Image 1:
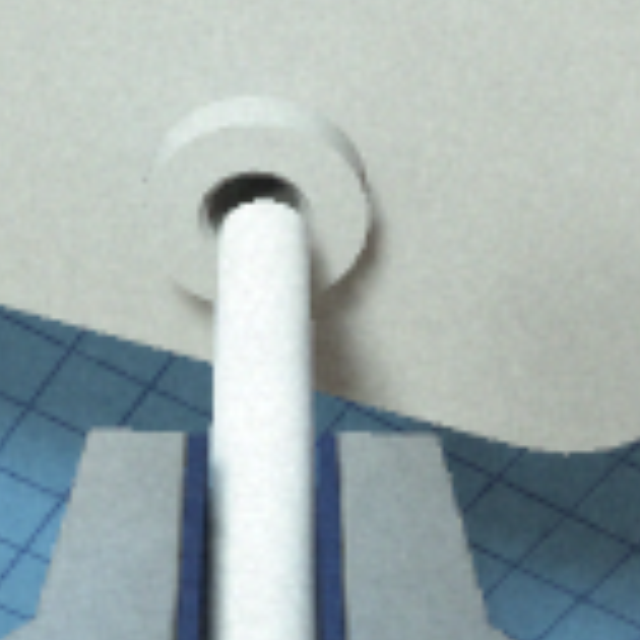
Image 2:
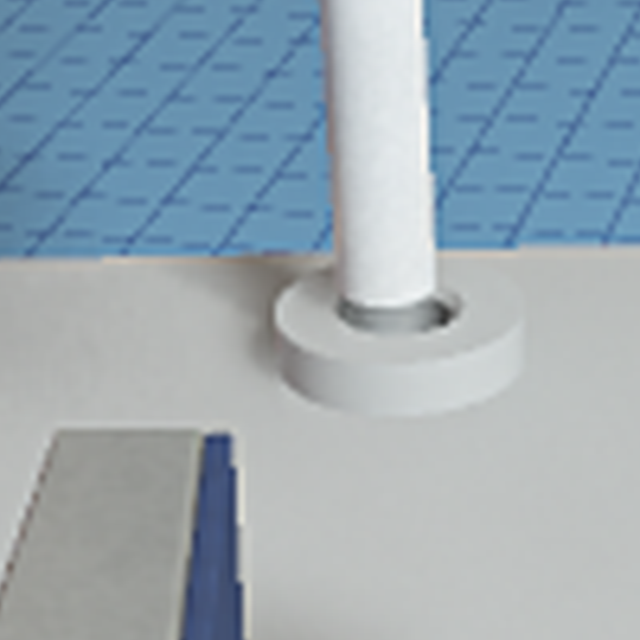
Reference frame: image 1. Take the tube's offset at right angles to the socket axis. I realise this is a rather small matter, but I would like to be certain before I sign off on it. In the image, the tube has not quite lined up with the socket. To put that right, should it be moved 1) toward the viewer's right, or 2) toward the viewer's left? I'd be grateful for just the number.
2

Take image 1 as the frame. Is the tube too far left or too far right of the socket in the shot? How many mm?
Right, 0.8 mm

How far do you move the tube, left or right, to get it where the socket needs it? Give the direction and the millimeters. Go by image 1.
0.8 mm left
